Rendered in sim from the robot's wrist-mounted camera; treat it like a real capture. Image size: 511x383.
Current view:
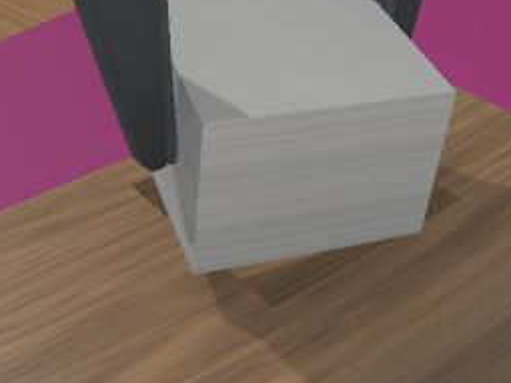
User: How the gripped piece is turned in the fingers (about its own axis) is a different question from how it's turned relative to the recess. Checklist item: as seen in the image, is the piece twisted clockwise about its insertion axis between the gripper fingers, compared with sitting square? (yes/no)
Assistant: Yes
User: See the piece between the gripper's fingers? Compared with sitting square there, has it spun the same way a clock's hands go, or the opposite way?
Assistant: It has spun the same way as a clock's hands, by 18°.
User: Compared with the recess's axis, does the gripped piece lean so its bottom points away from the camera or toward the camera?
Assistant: away
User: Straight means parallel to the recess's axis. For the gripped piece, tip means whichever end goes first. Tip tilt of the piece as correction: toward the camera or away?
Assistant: As correction, the tip should be tilted 4° toward the camera.
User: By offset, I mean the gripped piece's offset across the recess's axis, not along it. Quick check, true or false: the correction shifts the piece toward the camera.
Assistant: False
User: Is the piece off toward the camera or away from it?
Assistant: toward
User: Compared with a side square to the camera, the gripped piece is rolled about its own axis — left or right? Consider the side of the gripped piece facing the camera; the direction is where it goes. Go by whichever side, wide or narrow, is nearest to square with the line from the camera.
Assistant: right
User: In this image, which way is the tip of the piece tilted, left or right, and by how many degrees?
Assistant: Left, 8 degrees
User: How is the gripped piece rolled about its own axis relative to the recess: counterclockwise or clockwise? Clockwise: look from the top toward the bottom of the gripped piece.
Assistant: clockwise
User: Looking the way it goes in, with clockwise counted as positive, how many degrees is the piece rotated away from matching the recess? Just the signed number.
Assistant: +18
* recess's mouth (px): (293, 193)
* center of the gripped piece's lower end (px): (269, 177)
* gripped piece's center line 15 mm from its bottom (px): (280, 96)
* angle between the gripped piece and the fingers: 6°
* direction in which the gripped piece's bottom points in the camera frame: [-0.11, 0.84, 0.53]
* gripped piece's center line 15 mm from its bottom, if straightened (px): (266, 92)
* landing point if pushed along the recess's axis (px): (271, 206)
